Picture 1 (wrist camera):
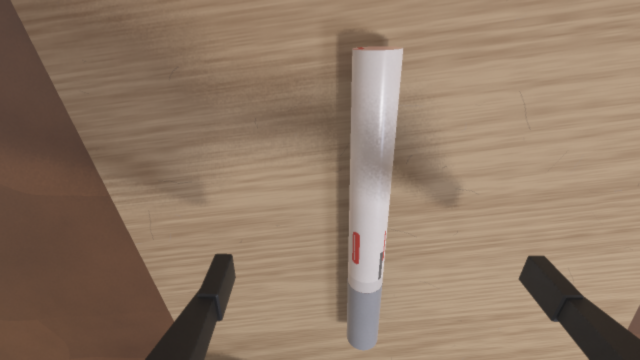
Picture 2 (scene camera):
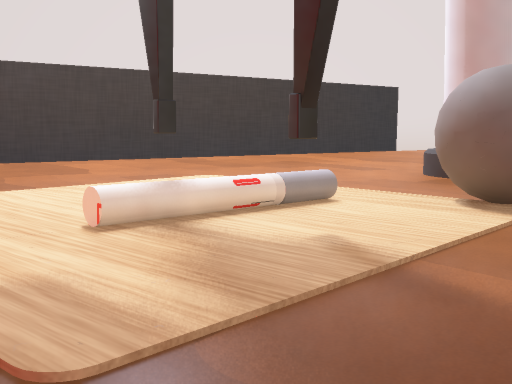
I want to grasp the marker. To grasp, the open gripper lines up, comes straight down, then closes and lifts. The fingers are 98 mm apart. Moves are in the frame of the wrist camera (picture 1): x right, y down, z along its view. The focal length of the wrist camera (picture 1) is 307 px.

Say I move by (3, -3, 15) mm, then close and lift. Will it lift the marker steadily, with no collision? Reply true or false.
false
